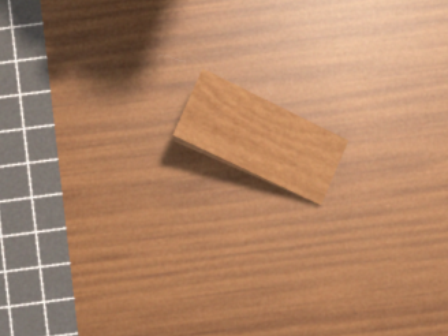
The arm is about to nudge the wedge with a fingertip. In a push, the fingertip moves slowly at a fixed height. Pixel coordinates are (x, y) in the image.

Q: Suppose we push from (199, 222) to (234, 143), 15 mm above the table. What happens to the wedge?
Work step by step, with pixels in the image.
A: In the image, it goes mostly up.
The center of mass is at (241, 129).
The push's line passes through the center of mass.
Pushing up, through the center of mass, slides it with almost no turn.
Answer: It slides along with almost no turn.
